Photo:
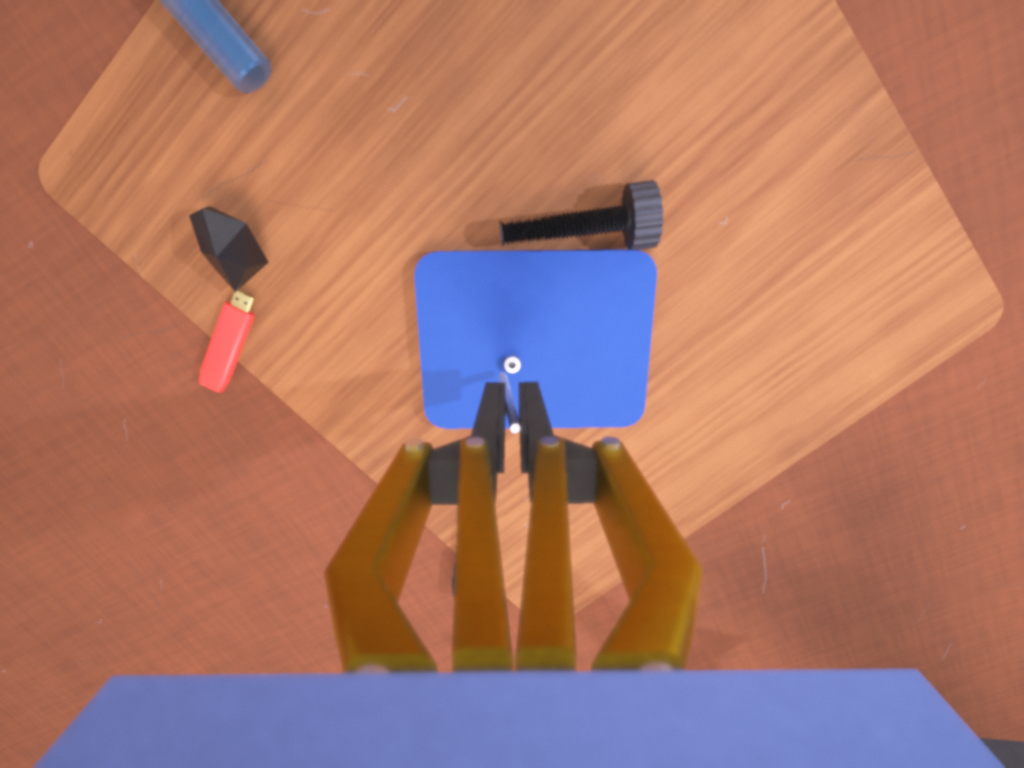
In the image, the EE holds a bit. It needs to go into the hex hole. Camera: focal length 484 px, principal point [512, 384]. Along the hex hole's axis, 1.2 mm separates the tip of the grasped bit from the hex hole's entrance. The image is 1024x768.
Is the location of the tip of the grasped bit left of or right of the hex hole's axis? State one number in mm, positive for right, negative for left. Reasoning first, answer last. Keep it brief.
Tip at [502, 375], hex hole at [512, 365]
Gap along the axis ≈ 1.2 mm
Pushed straight in, it lands at [502, 374]
Its miss has a component of 9.7 px left
Scale that way ≈ 2.41 px/mm
Offset = 9.7 / 2.41 = 4.0 mm
Answer: -4.0
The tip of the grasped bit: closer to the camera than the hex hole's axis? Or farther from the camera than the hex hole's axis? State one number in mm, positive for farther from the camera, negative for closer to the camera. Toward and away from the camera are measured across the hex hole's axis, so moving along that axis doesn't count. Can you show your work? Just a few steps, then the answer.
Tip at [502, 375], hex hole at [512, 365]
Gap along the axis ≈ 1.2 mm
Pushed straight in, it lands at [502, 374]
Its miss has a component of 9.5 px farther from the camera
Scale that way ≈ 2.29 px/mm
Offset = 9.5 / 2.29 = 4.1 mm
Answer: 4.1
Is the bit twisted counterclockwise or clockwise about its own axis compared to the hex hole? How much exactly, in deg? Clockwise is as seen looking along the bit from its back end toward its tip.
Hard to tell from this view: somewhere between 13° clockwise and 15° counterclockwise. I'd look again from closer, or from another side.
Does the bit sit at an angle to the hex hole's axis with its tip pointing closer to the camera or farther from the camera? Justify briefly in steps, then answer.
Tip at [502, 375]
30 mm back along its center line: [509, 405]
If it were straight, that would be at [501, 402]
The difference has a component of 3.3 px farther from the camera
At about 2.61 px/mm, that's 3.3 / 2.61 = 1.3 mm
Its back end leans asin(1.3 / 30) = 2° that way, so its tip points closer to the camera
Answer: Closer
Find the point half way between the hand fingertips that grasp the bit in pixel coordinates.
[512, 398]
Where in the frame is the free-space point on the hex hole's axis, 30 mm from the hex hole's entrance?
[512, 390]
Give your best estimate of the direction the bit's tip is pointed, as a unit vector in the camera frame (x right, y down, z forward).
[-0.11, -0.37, 0.92]
